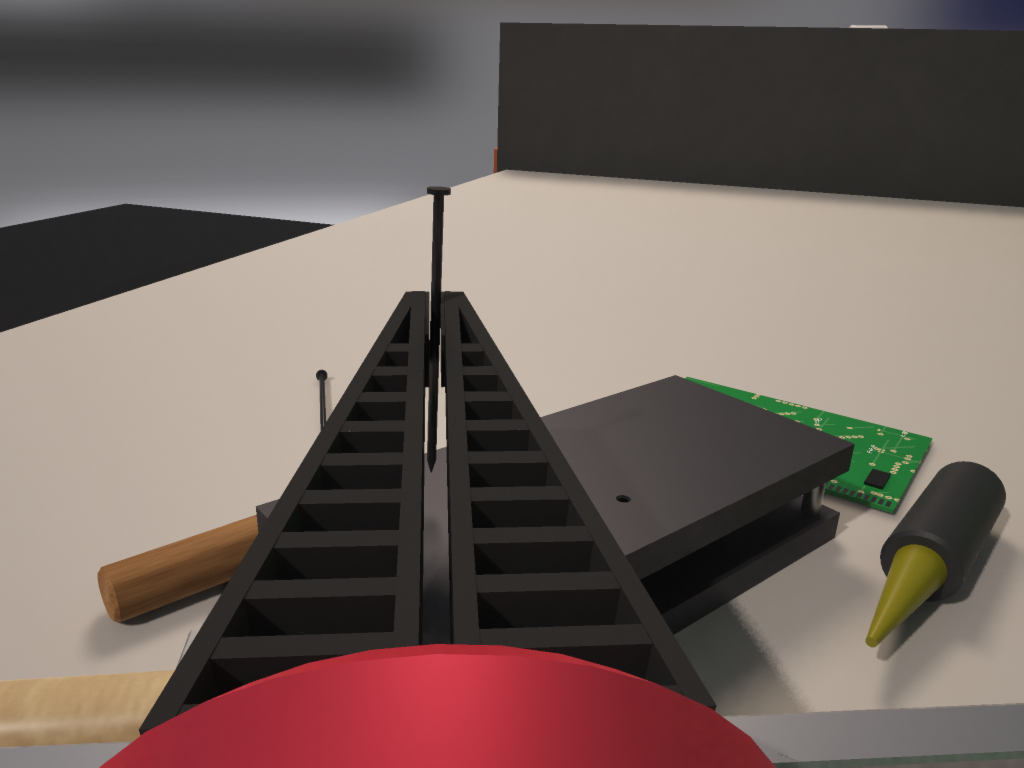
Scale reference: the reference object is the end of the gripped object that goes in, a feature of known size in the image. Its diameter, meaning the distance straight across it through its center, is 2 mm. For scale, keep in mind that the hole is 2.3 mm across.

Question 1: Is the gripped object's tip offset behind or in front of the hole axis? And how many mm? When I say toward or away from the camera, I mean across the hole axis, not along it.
In front, 5.1 mm
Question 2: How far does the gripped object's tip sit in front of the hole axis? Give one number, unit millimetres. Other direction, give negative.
5.1
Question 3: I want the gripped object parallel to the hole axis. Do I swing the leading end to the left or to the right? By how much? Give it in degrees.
Right, 2°
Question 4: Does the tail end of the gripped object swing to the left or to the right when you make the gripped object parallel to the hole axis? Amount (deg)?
Left, 2°
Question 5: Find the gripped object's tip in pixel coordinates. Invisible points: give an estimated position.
(431, 472)
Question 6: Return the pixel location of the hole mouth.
(623, 498)
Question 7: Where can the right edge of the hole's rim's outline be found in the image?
(628, 499)
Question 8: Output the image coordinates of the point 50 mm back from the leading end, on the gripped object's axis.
(437, 239)
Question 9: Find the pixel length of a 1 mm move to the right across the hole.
4.5
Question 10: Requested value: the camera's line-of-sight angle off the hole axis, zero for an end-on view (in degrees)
61°
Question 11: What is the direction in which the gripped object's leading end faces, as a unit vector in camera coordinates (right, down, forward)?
[-0.06, 0.93, 0.37]
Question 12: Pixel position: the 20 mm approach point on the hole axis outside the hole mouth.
(631, 416)
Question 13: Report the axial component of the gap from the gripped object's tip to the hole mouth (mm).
7.1 mm
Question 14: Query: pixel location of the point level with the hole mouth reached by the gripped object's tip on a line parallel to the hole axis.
(431, 501)
